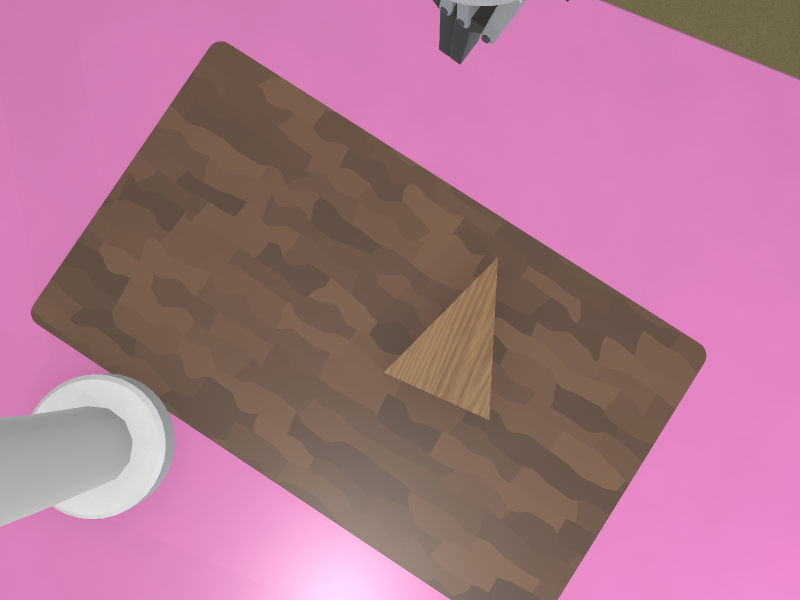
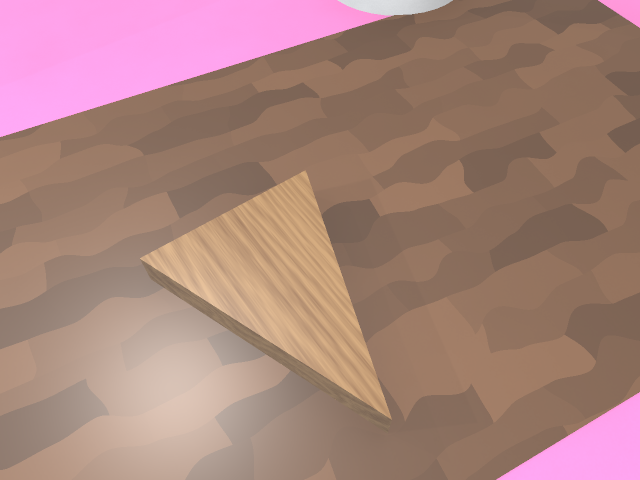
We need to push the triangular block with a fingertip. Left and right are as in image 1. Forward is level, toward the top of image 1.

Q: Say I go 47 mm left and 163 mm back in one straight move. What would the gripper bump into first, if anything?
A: Nothing
